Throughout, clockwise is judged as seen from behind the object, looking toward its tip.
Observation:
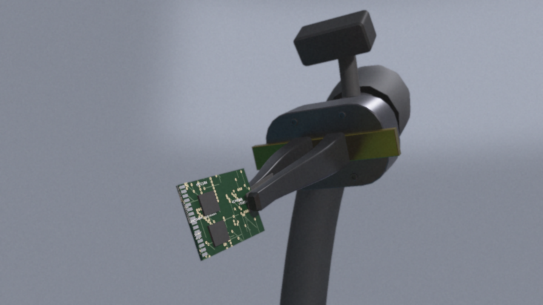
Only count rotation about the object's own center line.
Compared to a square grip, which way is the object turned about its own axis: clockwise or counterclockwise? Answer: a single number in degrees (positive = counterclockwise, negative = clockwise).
-12
